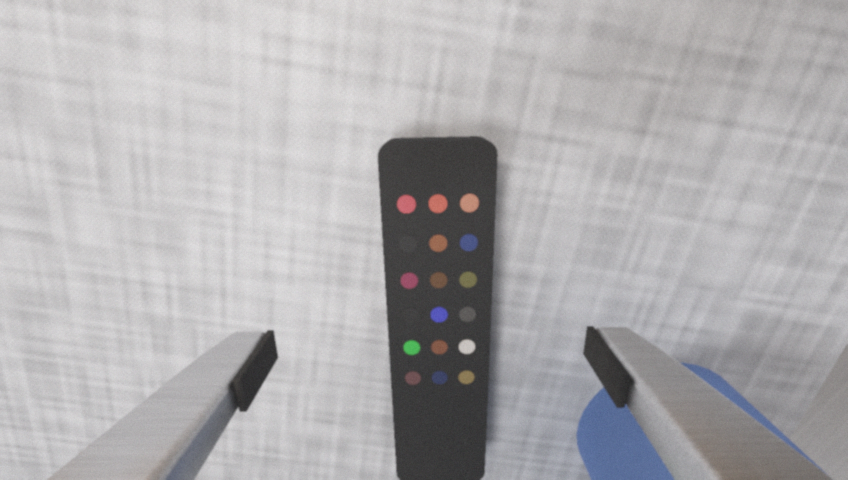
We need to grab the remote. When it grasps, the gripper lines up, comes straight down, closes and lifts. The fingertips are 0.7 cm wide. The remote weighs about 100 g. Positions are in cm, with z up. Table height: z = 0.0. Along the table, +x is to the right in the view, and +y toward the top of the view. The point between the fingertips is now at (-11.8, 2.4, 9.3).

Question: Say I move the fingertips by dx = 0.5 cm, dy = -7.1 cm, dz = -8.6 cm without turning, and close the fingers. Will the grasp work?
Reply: Yes.

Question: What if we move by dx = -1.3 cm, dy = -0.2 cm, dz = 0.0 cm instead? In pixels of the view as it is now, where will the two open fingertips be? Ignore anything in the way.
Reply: (217, 351) and (521, 347)

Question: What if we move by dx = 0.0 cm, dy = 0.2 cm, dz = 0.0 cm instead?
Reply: (274, 336) and (583, 332)
